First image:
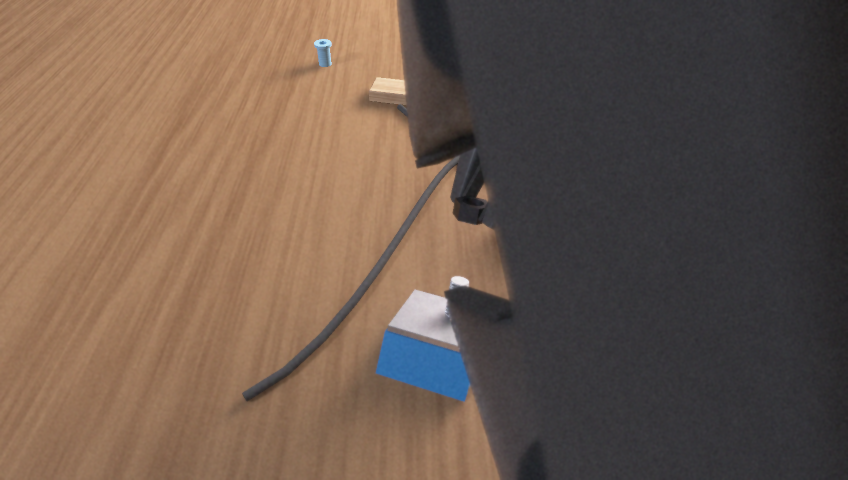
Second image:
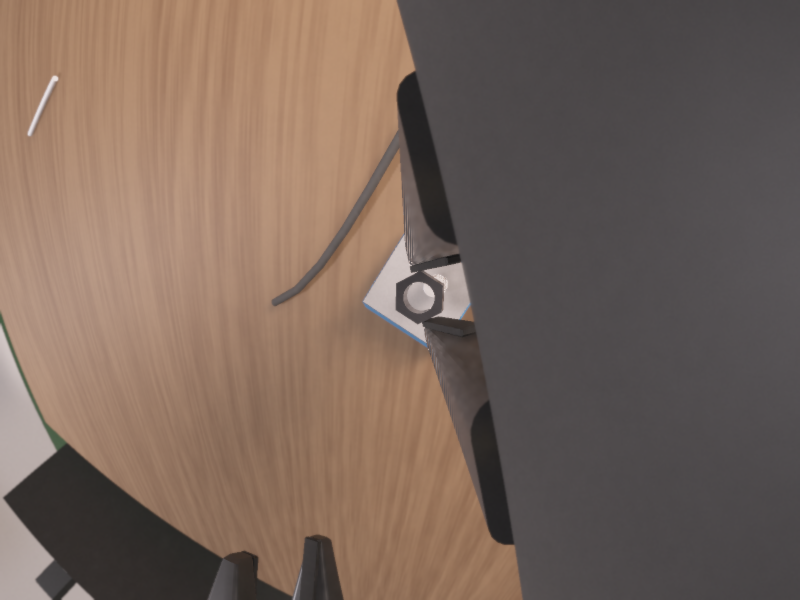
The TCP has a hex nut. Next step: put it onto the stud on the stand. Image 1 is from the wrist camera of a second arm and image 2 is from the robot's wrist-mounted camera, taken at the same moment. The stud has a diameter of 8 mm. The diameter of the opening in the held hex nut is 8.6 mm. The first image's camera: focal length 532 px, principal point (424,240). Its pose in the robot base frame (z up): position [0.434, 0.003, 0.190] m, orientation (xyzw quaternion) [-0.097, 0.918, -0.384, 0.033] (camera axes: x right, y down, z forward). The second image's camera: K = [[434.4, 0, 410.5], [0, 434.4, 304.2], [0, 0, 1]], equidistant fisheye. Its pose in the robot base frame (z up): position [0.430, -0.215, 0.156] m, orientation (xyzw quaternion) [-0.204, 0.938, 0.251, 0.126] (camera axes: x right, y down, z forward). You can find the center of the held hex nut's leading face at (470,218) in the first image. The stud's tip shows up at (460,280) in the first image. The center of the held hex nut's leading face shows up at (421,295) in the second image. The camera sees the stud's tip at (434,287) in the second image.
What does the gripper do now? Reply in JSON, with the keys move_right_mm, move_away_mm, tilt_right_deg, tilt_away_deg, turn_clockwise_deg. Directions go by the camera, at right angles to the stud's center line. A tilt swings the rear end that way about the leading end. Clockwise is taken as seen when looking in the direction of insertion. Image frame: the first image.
{"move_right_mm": 0.5, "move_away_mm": 0.8, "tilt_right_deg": 0, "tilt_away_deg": 0, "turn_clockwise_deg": 0}

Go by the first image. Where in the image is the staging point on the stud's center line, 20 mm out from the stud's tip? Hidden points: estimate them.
(468,236)

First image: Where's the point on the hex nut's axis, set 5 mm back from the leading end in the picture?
(472,206)

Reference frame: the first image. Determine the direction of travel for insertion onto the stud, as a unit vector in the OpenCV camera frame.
[-0.14, 0.91, 0.39]

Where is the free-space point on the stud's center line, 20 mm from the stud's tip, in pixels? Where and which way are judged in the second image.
(427,291)

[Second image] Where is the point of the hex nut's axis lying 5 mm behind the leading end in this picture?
(419,297)

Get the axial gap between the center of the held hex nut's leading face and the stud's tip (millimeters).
28 mm

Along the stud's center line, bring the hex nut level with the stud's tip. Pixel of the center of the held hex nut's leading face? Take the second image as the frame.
(431,288)

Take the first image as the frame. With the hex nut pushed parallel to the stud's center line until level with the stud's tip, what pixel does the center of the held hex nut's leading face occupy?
(458,281)

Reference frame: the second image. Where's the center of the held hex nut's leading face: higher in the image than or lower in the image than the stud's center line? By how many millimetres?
Lower, 1 mm

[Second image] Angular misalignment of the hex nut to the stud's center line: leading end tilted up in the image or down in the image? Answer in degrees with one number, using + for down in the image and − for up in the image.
0
